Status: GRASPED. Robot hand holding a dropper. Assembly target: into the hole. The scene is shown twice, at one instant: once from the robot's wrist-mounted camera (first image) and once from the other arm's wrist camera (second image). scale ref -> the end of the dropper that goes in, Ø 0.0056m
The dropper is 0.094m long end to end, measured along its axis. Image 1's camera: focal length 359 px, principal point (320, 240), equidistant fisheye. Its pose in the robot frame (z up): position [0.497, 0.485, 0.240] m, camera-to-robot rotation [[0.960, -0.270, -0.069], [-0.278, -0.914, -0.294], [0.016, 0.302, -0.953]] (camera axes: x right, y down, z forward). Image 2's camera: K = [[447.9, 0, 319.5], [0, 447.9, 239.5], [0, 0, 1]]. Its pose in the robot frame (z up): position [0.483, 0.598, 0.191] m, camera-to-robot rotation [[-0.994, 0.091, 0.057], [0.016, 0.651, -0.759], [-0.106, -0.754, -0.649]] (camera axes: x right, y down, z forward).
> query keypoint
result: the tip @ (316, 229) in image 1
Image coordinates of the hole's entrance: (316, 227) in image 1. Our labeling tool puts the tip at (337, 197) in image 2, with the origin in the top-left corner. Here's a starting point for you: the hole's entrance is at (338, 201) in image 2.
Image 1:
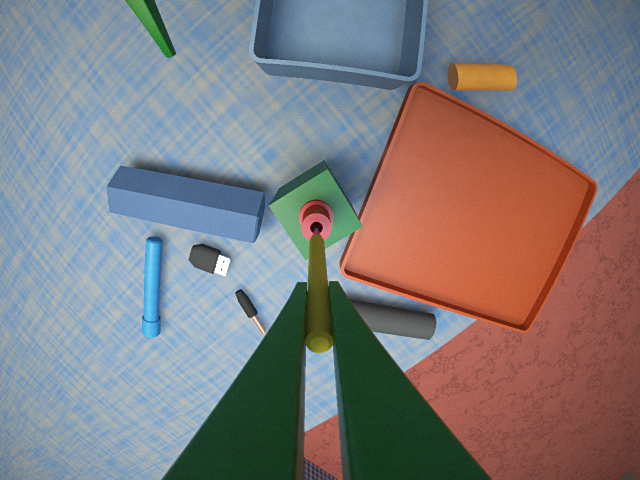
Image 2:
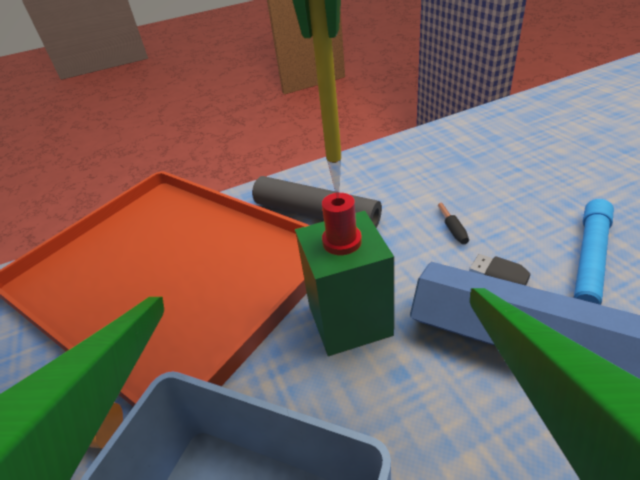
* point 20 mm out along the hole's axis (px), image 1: (316, 240)
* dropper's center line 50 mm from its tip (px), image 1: (317, 270)
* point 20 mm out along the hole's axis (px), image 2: (334, 161)
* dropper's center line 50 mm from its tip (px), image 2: (326, 83)
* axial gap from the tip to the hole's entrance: 2.3 mm
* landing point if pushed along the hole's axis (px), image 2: (338, 201)
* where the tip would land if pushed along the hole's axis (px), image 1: (316, 228)
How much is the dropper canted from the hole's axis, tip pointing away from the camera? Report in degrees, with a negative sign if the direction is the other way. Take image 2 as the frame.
0.1
